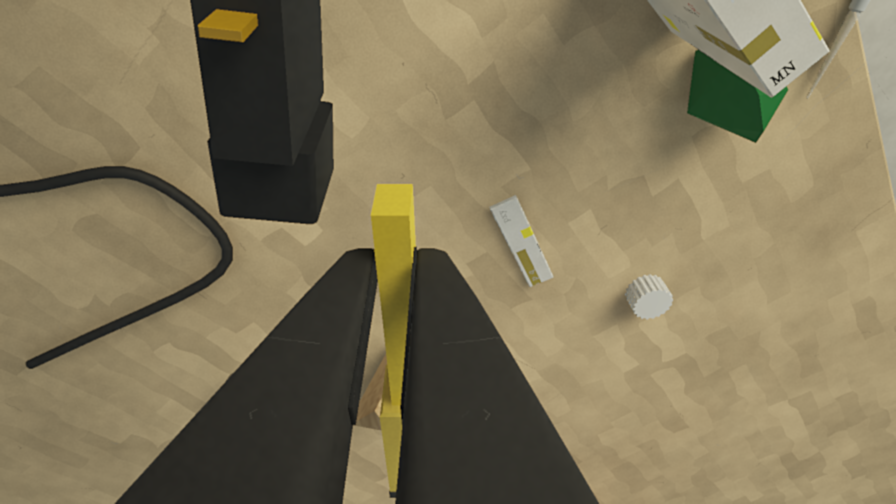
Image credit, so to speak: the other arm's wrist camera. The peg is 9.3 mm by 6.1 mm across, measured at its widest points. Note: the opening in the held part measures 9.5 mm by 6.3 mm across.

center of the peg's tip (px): (392, 199)
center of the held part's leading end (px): (281, 190)
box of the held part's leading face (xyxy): [217, 159, 334, 226]
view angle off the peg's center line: 57°
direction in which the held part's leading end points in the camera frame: [-0.12, 0.77, 0.62]
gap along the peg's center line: 1.0 mm
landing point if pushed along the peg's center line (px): (282, 195)
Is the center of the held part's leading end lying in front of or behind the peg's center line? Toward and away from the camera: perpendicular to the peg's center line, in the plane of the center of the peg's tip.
behind
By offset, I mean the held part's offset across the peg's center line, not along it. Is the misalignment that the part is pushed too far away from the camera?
Yes
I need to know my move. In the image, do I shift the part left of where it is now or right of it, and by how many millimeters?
Right of it, 17.6 mm
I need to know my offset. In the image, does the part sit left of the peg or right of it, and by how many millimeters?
Left of it, 17.6 mm
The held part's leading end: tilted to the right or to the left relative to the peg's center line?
left
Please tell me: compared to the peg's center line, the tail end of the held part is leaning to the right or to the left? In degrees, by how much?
7° right
